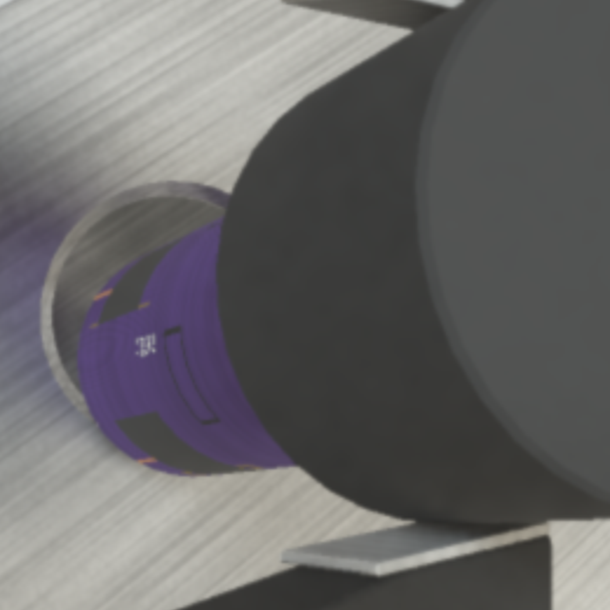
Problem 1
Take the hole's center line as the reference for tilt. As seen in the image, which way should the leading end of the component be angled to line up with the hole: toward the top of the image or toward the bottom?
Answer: top
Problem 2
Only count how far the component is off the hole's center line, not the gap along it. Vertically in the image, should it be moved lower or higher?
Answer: Higher
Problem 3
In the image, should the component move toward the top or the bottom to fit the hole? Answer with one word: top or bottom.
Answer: top
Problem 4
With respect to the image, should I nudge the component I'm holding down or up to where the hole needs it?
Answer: up
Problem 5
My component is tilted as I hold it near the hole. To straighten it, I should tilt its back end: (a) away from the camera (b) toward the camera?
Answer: a
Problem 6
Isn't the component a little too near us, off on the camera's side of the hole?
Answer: No
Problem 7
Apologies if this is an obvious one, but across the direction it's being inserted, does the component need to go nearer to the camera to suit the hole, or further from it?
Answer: nearer
